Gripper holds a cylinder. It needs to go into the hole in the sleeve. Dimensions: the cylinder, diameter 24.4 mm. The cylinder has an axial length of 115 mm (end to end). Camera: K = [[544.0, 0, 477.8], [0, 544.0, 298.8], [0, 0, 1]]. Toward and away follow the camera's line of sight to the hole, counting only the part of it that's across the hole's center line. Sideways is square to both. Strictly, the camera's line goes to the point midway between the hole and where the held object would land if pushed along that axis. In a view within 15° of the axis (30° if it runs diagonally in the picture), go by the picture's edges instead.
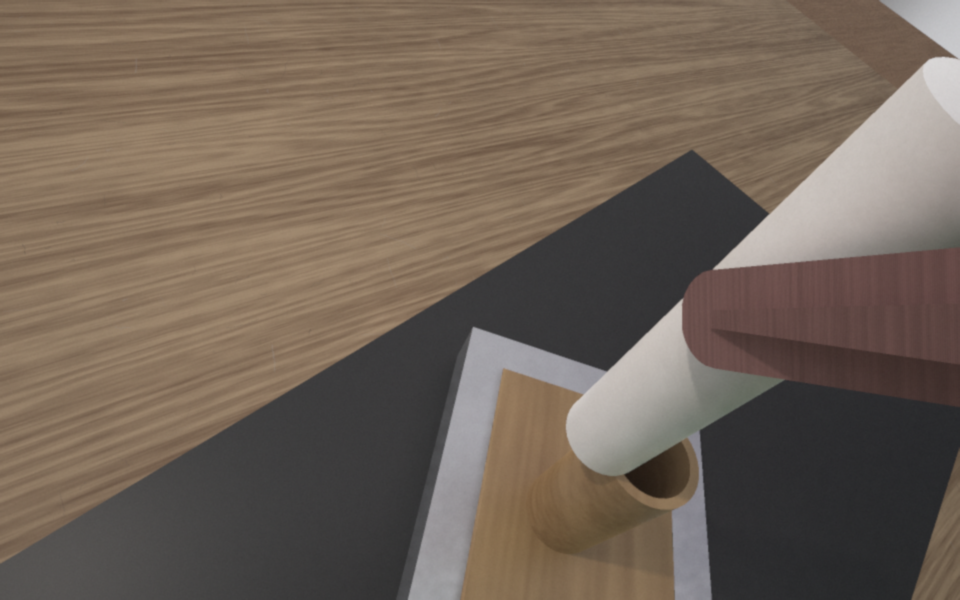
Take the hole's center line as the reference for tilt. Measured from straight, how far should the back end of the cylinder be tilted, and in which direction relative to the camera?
3°, away from the camera

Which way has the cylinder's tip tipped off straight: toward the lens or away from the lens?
Away from the lens, by 3°.

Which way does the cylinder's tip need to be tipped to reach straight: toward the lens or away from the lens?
Toward the lens, by 3°.

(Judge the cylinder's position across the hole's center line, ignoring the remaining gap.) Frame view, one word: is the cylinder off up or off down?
up

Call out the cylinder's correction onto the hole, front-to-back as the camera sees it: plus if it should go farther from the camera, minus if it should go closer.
+10 mm

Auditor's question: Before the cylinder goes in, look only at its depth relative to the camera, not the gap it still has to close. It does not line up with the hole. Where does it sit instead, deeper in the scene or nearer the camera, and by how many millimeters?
Nearer the camera, 10 mm
